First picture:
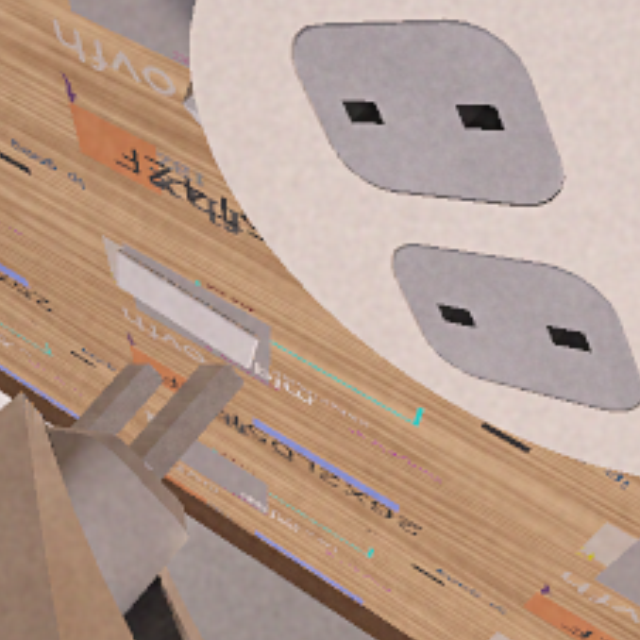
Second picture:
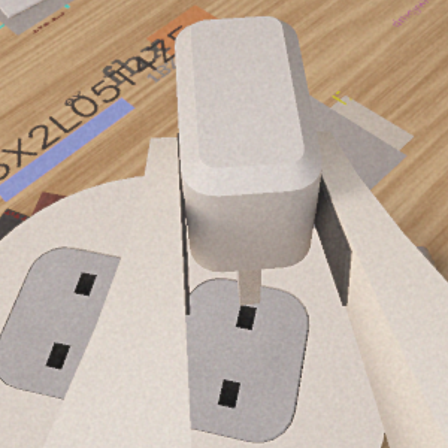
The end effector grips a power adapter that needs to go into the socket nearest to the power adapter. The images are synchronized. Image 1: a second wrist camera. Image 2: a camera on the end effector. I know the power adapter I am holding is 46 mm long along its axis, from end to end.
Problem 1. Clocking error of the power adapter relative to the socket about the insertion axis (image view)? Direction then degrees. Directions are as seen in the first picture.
CCW 17 deg
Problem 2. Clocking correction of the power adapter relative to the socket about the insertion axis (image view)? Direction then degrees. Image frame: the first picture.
CW 17 deg
